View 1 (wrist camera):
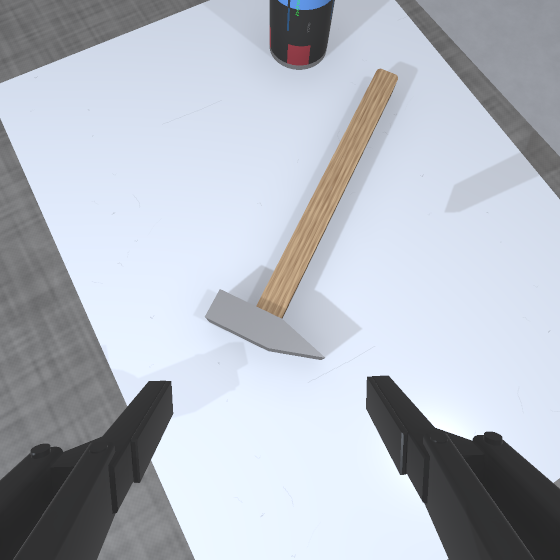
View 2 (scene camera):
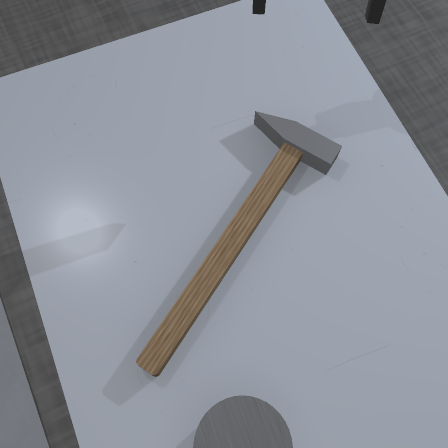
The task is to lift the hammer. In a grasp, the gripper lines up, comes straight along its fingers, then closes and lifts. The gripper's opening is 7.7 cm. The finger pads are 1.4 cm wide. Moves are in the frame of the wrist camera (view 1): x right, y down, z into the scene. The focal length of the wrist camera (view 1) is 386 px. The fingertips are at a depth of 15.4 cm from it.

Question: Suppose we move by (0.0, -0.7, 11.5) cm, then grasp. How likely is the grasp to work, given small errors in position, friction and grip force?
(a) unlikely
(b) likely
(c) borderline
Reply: b

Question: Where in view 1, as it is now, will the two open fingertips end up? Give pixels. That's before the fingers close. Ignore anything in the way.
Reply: (218, 337) and (328, 334)

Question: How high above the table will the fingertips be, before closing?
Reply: 1.5 cm

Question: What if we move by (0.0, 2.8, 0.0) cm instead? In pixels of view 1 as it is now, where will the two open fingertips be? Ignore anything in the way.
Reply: (172, 467) and (366, 461)

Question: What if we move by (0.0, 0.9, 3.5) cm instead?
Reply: (192, 393) and (350, 389)

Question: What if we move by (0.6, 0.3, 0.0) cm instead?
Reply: (188, 403) and (382, 399)

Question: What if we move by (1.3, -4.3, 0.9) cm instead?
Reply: (209, 287) and (391, 284)

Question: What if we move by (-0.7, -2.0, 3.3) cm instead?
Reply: (177, 334) and (336, 331)

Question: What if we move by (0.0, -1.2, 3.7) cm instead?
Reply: (193, 350) and (349, 347)

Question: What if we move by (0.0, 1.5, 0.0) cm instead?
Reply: (172, 436) and (366, 430)
